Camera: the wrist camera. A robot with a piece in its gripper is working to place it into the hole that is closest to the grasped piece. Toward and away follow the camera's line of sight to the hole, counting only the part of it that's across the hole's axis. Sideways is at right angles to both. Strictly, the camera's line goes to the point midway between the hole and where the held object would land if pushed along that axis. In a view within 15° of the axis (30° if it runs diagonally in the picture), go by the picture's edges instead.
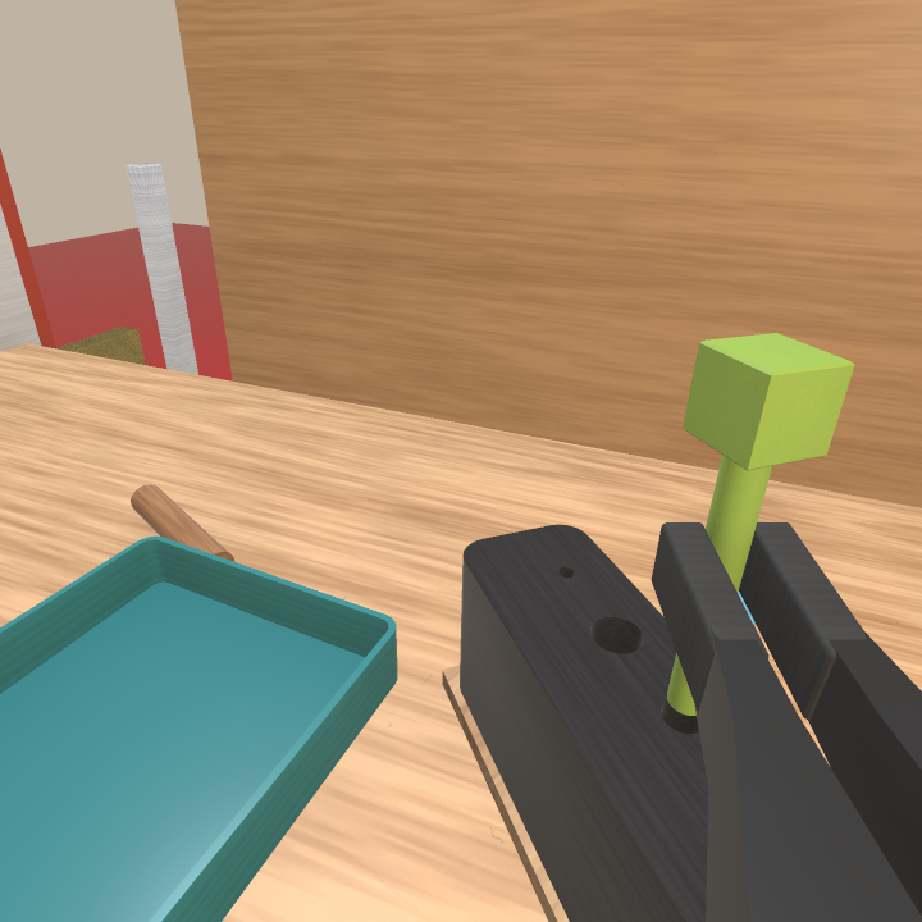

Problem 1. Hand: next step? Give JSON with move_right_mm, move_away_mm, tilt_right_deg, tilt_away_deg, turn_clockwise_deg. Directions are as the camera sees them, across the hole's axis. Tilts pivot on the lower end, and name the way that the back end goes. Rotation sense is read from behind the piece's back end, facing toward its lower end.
{"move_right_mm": 0.1, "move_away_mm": -0.2, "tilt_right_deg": 0, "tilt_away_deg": 0, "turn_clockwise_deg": 0}
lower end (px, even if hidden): [685, 703]
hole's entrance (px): [683, 715]
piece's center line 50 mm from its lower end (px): [733, 513]
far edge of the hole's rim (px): [686, 700]
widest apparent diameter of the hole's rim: 47 px
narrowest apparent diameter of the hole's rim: 31 px
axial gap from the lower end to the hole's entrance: 4 mm
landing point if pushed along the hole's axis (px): [682, 715]
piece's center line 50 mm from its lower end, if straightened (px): [734, 514]
